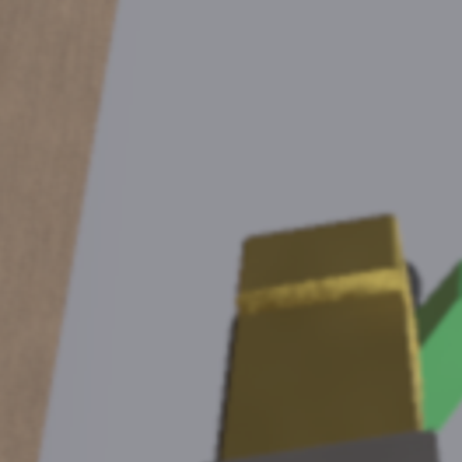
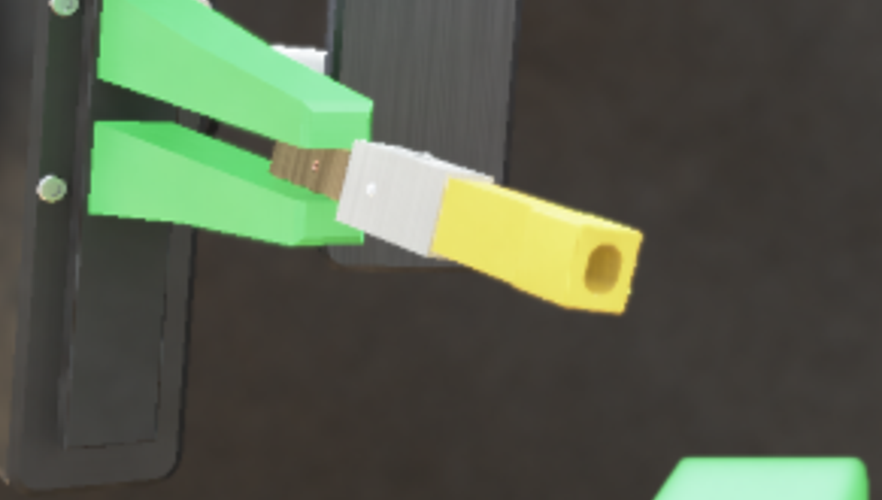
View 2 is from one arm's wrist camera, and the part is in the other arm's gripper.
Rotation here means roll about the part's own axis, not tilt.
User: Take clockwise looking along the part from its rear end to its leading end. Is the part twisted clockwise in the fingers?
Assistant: no
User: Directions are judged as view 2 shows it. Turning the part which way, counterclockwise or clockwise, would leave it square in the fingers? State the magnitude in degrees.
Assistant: 9° counterclockwise
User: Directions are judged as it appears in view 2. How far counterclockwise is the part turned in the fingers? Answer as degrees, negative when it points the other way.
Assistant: -9
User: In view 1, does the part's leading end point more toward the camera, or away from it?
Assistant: away
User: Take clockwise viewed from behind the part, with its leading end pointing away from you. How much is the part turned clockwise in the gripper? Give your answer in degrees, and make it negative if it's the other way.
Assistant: -9
